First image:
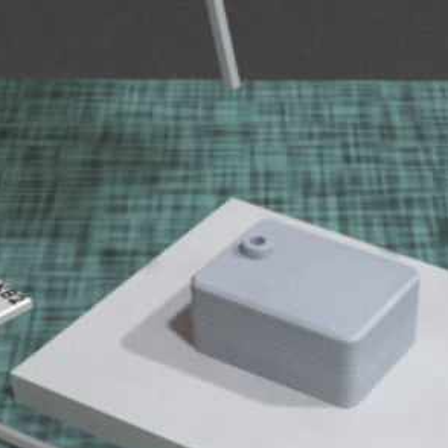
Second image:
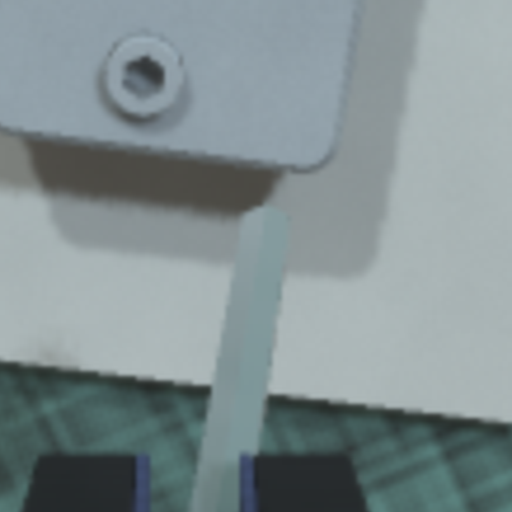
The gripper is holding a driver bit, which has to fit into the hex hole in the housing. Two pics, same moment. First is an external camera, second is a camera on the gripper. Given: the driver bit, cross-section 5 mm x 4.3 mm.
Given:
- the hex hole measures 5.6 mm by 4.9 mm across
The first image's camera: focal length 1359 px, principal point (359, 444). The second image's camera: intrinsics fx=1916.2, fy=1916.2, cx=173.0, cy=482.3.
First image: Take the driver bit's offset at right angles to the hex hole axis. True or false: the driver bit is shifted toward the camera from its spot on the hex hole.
True
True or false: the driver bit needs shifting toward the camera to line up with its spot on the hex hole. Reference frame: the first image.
False
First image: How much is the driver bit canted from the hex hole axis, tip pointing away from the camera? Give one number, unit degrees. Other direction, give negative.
-14
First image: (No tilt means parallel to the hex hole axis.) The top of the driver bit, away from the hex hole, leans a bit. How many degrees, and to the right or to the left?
11° to the left
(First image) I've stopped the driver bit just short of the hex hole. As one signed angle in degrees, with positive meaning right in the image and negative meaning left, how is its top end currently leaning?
-11°
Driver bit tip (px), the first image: (232, 87)
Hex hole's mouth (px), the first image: (257, 240)
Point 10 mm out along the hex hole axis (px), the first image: (257, 213)
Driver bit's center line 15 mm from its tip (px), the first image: (221, 34)
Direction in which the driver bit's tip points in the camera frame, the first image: [0.17, 0.87, 0.47]
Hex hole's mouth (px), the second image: (143, 78)
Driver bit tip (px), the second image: (266, 224)
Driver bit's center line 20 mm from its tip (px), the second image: (246, 351)
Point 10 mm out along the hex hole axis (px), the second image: (142, 97)
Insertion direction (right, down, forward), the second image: [0.00, -0.41, 0.91]
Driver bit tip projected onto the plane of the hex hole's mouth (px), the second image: (244, 86)
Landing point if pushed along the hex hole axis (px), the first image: (238, 259)
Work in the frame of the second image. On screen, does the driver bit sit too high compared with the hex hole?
No
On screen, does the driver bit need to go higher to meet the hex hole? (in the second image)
Yes
